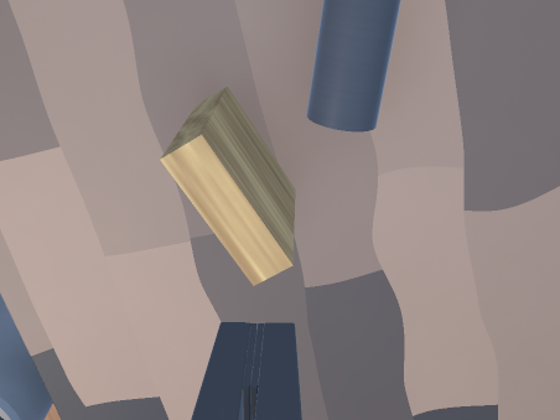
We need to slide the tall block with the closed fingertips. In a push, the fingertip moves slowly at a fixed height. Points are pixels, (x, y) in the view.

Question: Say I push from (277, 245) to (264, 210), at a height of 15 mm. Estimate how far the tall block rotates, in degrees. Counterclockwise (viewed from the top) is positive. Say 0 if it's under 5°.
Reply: 0
